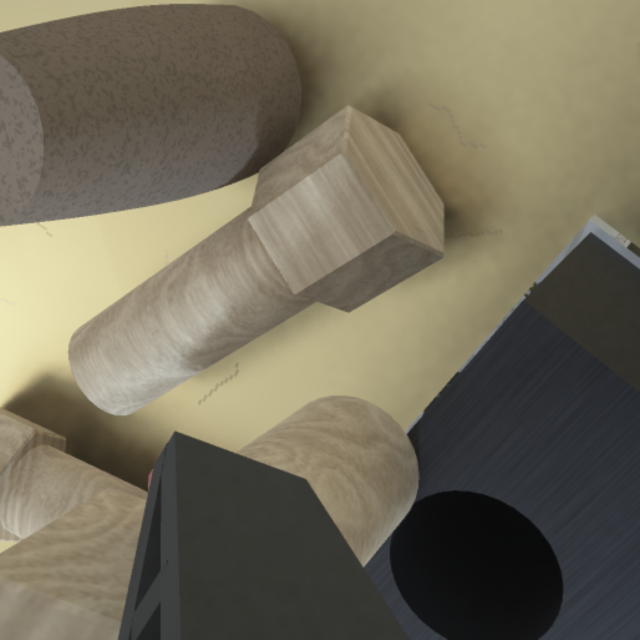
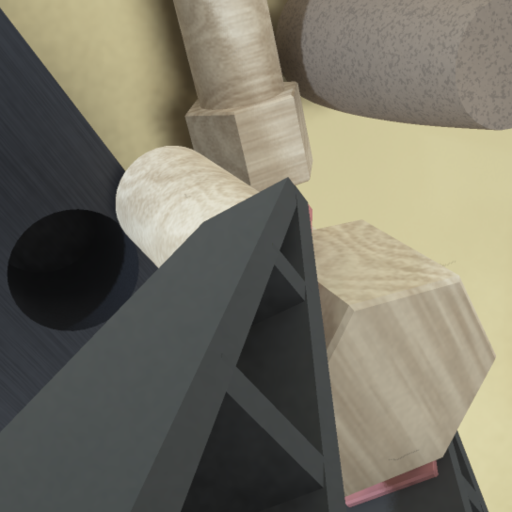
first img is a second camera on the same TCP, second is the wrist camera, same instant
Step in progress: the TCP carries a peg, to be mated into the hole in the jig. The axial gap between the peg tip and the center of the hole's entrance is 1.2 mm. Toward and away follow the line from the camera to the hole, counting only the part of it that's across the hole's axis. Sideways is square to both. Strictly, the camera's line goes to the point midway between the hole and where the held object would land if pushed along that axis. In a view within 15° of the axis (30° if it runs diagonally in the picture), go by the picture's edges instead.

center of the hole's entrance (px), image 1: x=472, y=571
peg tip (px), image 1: x=346, y=467
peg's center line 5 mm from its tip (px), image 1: x=333, y=478
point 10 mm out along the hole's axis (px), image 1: x=449, y=610
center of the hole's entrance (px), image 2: x=75, y=271
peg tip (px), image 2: x=169, y=199
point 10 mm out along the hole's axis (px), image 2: x=88, y=290
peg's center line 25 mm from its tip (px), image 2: x=230, y=249
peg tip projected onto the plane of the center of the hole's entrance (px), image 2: x=167, y=198
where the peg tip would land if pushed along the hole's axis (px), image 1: x=349, y=463
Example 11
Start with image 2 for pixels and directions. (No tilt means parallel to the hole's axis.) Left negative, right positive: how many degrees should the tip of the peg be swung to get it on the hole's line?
4°
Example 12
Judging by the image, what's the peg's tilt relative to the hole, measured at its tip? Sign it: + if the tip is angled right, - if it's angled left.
-4°
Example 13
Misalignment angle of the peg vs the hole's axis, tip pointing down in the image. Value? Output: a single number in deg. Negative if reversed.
-5
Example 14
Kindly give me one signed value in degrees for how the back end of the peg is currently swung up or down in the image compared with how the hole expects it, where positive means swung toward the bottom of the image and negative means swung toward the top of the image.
+5°
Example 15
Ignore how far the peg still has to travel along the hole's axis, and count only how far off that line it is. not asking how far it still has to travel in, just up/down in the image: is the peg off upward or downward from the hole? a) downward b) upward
b
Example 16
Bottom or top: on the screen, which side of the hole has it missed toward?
top
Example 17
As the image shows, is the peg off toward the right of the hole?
Yes
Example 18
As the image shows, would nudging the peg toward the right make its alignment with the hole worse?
Yes
